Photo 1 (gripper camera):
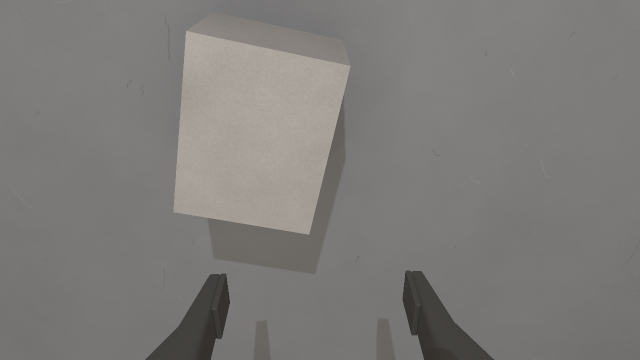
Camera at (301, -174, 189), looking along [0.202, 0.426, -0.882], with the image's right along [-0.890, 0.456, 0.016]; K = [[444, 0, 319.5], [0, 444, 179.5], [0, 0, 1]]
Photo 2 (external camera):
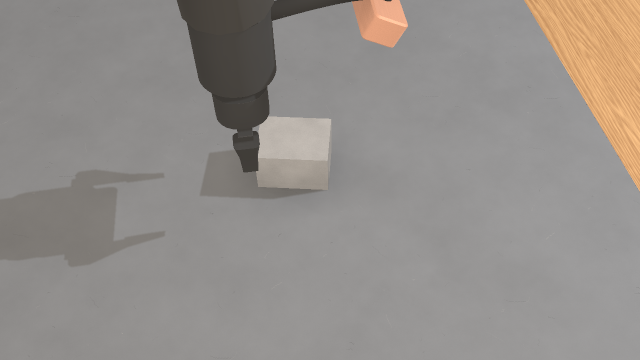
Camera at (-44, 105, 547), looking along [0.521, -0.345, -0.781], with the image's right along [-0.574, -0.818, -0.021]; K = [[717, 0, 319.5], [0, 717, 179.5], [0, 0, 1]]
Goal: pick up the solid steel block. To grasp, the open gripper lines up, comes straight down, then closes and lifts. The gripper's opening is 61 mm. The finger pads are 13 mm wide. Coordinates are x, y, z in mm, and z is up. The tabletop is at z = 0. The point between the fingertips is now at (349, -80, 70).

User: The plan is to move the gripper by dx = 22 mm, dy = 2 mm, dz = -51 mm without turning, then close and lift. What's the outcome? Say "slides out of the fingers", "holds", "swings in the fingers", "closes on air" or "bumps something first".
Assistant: closes on air

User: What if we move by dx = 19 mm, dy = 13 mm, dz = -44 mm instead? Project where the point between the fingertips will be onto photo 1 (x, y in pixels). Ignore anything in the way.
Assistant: (291, 255)

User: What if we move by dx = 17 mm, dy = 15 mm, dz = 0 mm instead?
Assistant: (295, 329)

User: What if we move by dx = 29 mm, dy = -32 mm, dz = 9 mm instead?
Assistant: (186, 269)

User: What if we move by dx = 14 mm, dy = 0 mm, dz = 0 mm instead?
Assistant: (280, 300)

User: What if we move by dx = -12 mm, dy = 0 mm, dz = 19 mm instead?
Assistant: (353, 314)

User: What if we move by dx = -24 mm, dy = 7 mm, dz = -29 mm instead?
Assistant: (377, 228)

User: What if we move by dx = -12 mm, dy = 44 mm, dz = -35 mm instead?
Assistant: (384, 289)
